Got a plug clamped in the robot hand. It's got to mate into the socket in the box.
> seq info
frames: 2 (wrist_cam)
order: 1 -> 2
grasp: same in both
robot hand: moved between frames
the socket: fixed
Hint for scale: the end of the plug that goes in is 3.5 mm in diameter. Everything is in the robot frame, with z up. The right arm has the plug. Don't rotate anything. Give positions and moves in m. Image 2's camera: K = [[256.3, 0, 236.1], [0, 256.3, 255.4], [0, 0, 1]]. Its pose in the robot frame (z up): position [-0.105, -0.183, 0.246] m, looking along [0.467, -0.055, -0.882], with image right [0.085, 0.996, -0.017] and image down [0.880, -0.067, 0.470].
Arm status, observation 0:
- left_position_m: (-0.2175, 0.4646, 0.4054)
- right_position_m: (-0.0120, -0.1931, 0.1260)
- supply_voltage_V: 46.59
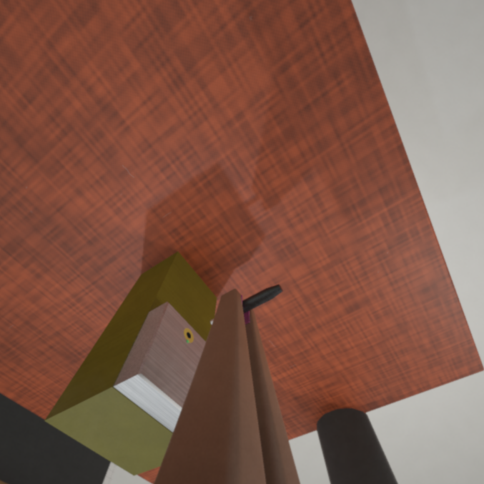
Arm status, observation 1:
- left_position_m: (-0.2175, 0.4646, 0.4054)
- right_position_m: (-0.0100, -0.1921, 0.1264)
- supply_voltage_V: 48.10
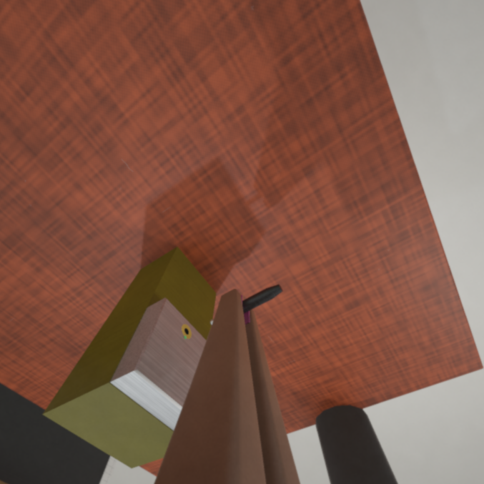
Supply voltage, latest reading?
48.10 V
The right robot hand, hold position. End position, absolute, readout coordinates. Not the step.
(-0.0100, -0.1921, 0.1264)
